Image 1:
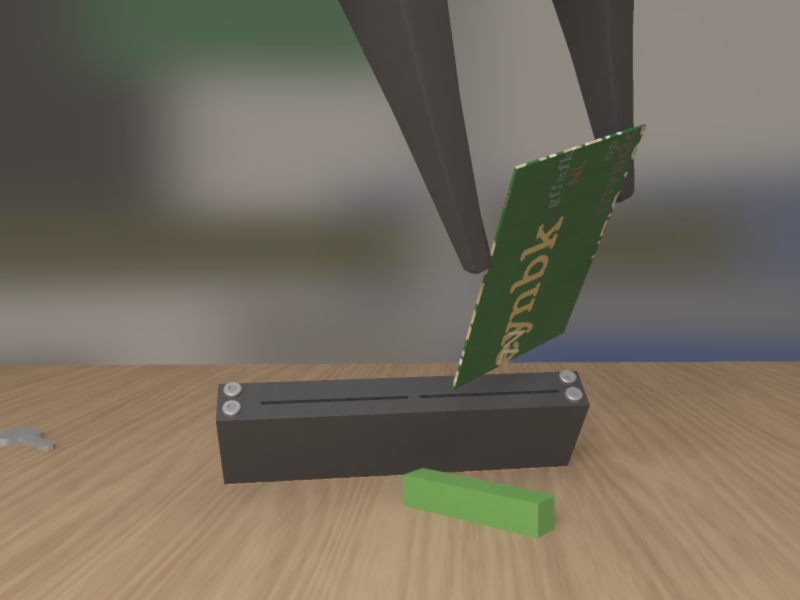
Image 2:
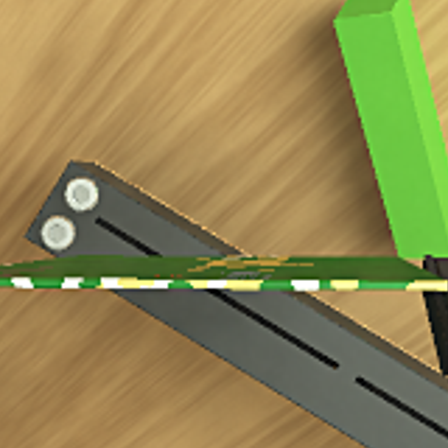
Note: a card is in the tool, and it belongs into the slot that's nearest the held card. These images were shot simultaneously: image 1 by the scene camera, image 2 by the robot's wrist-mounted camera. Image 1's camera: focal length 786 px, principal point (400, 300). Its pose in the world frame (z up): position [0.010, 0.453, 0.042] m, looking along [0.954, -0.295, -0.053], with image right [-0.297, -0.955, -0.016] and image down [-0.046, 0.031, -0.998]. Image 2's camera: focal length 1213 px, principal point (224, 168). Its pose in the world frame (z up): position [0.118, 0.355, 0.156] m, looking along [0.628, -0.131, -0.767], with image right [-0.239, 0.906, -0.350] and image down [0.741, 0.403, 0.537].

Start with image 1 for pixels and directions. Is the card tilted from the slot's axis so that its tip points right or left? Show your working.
Tip at (510, 359)
50 mm back along its center line: (549, 246)
If it were straight, that would be at (538, 247)
The difference has a component of 10.9 px right
At about 3.33 px/mm, that's 10.9 / 3.33 = 3.3 mm
Its tail end leans asin(3.3 / 50) = 4° that way, so its tip points left
Answer: left

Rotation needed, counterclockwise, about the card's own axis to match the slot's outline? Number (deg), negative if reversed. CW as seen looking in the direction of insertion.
-31

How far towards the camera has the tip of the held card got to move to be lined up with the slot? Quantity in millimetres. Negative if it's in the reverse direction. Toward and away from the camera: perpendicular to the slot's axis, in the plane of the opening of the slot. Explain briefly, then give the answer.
Tip at (510, 359), slot at (490, 393)
Gap along the axis ≈ 29.1 mm
Pushed straight in, it lands at (497, 413)
Its miss has a component of 16.8 px towards the camera
Scale that way ≈ 2.01 px/mm
Offset = 16.8 / 2.01 = 8.4 mm
Answer: -8.4

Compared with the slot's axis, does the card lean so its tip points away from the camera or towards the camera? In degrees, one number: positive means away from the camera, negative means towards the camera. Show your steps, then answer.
Tip at (510, 359)
50 mm back along its center line: (549, 246)
If it were straight, that would be at (538, 247)
The difference has a component of 3.1 px away from the camera
At about 1.98 px/mm, that's 3.1 / 1.98 = 1.6 mm
Its tail end leans asin(1.6 / 50) = 2° that way, so its tip points towards the camera
Answer: -2

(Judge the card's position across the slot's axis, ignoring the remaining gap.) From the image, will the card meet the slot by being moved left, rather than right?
Yes

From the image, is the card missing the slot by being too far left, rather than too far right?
No
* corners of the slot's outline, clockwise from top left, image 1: (421, 395), (556, 389), (557, 392), (422, 398)
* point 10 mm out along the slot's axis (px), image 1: (494, 376)
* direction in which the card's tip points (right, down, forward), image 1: [-0.14, 0.74, 0.66]
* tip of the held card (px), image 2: (236, 258)
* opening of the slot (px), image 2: (216, 293)
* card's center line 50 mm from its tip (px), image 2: (206, 270)
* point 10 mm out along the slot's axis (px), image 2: (215, 298)
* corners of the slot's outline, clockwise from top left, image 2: (102, 218), (335, 361), (331, 367), (98, 224)
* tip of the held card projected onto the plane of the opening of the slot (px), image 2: (238, 249)

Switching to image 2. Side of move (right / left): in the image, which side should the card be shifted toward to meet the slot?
Left

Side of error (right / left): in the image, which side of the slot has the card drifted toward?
Right
